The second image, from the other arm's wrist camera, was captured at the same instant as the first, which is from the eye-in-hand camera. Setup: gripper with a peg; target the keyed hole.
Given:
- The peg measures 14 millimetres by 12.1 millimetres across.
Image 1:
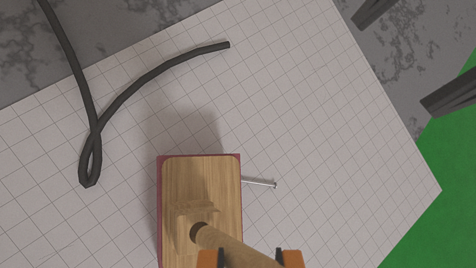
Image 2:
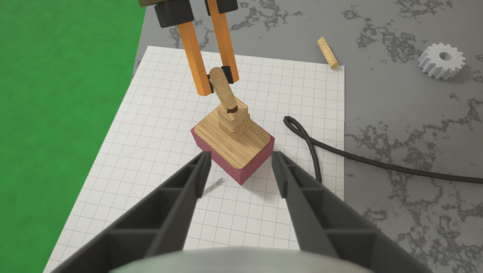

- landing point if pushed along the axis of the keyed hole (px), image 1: x=202, y=232
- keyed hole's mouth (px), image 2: x=232, y=108
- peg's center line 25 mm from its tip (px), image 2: x=224, y=91
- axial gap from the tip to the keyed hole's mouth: 9.7 mm
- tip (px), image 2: x=230, y=103
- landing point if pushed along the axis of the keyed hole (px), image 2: x=231, y=108
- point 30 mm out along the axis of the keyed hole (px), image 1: x=213, y=249
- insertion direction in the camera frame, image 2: [0.04, 0.46, 0.89]
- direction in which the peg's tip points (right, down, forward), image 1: [-0.50, 0.07, 0.86]
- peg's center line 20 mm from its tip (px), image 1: x=223, y=248
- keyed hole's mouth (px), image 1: x=200, y=233
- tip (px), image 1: x=206, y=237
